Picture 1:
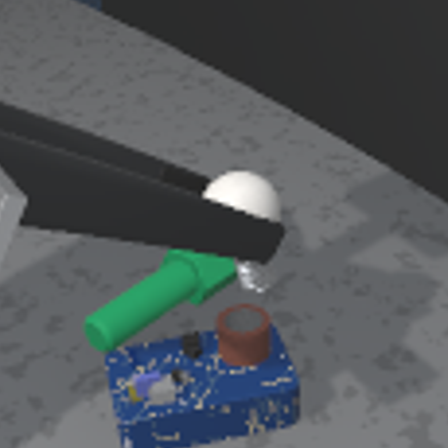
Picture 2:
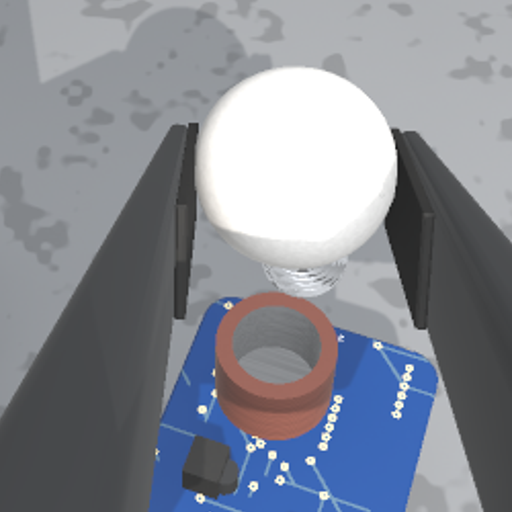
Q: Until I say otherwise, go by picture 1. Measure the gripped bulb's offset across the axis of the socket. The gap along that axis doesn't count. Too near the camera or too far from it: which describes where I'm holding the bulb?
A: Too near the camera.

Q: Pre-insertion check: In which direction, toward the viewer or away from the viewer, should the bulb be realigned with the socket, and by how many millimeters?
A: Away from the viewer, 0.8 mm

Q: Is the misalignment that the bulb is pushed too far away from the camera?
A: No

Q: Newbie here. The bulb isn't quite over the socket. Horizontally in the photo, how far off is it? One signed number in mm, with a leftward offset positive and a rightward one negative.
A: -6.1 mm

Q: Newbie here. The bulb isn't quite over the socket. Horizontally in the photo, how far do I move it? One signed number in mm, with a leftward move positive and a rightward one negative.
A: +6.1 mm

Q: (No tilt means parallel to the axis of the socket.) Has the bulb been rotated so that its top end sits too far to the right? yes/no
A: no
